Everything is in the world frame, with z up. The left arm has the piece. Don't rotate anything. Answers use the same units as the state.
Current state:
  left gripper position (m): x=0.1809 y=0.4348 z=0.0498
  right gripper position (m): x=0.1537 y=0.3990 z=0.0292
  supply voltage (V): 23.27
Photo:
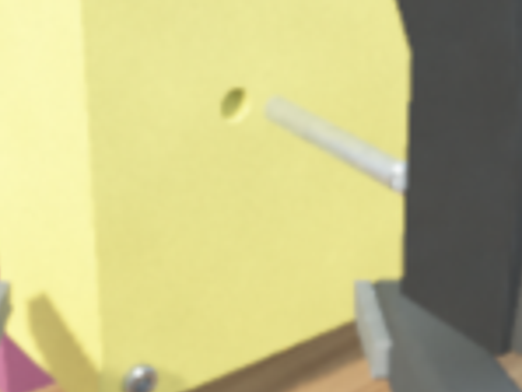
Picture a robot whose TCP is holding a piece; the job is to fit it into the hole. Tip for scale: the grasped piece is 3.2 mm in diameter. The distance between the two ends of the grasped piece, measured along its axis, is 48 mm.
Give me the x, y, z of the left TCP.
x=0.1809 y=0.4348 z=0.0498

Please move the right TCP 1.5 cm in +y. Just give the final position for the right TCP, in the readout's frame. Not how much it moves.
x=0.1537 y=0.4140 z=0.0292
